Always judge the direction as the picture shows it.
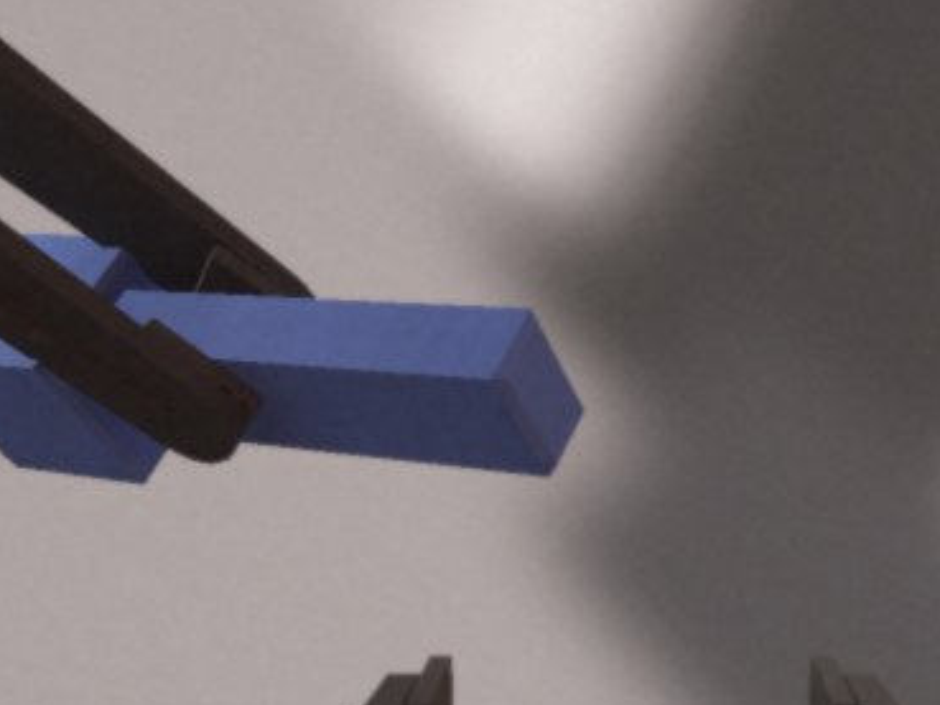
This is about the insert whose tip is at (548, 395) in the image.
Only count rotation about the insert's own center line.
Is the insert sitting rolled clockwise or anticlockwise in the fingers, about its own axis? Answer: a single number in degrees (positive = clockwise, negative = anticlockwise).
-7
